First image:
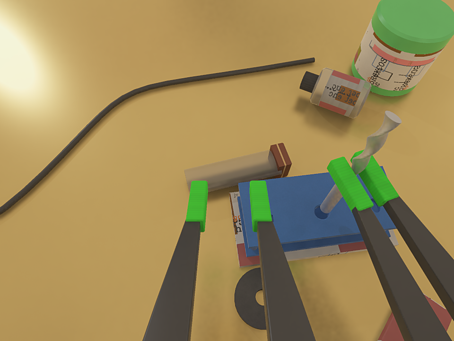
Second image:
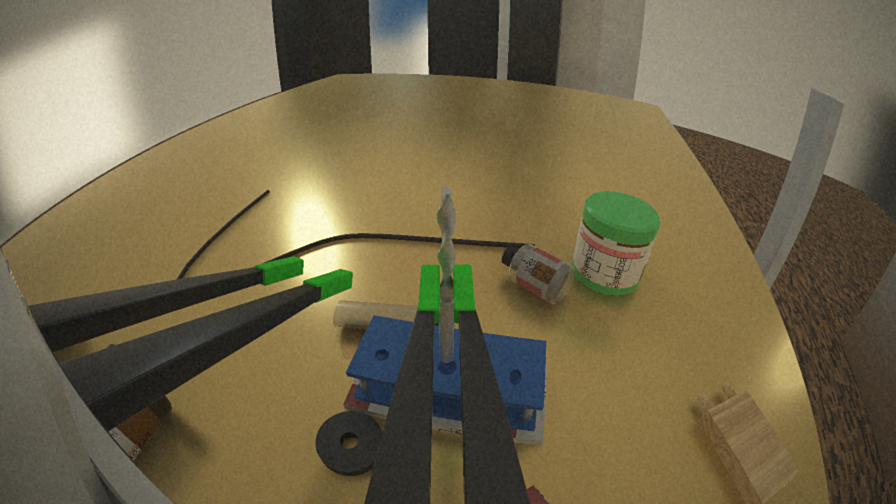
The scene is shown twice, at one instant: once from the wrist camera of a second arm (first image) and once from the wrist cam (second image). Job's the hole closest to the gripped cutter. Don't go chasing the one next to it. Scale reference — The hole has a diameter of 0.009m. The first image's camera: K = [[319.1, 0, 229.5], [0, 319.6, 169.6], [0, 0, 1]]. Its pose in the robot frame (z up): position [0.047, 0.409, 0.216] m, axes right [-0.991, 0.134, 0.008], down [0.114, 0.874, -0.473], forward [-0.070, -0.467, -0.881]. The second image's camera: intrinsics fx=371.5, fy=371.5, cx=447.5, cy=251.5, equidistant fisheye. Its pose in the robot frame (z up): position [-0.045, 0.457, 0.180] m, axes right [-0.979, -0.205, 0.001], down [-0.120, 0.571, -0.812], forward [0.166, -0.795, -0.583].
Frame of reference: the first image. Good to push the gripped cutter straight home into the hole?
Yes. It's lined up and straight, so guide it straight in.
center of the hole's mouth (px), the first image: (322, 212)
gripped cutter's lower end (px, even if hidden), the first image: (325, 208)
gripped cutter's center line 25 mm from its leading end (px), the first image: (338, 191)
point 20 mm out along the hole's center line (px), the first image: (331, 199)
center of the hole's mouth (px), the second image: (446, 366)
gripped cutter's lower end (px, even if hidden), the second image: (446, 358)
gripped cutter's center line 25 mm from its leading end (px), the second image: (446, 323)
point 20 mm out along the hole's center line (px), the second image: (446, 341)
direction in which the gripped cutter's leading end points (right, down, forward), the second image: [0.00, 0.81, 0.58]
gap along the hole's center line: 8 mm
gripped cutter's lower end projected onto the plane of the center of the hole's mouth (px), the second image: (446, 367)
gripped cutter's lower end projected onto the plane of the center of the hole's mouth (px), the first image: (322, 212)
